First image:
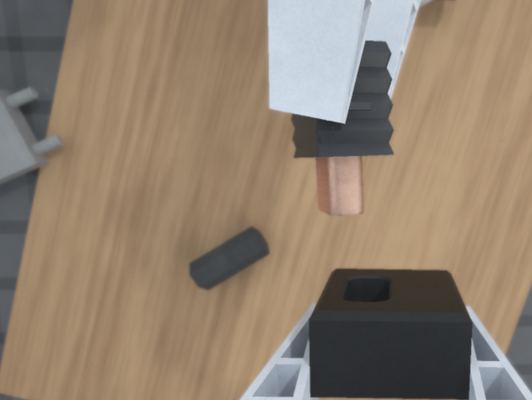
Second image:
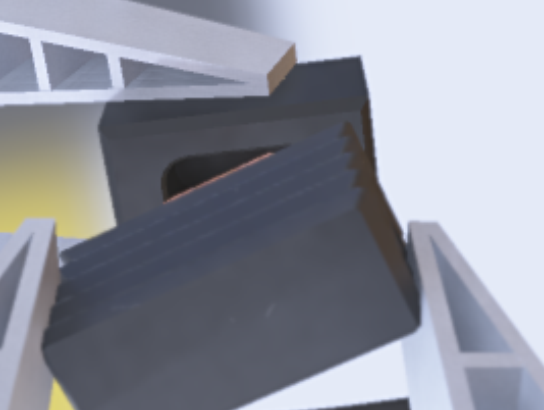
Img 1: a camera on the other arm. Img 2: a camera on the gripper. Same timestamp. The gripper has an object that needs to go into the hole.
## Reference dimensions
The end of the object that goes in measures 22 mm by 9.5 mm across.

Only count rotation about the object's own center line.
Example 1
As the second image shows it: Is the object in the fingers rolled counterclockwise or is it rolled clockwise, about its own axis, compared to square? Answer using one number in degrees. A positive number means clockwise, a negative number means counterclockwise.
-26.7
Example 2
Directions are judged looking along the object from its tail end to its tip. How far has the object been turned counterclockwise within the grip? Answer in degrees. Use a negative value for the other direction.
26.7
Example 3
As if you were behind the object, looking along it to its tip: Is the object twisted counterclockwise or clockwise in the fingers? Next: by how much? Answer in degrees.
26.7° counterclockwise
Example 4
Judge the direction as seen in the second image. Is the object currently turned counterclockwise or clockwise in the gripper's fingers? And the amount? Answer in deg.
26.7° counterclockwise
